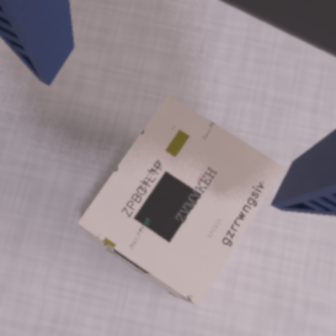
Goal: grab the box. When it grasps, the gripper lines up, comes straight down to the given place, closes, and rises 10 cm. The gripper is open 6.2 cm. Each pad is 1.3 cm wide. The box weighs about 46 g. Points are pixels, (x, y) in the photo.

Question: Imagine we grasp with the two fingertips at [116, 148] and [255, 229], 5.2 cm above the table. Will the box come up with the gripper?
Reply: Yes.
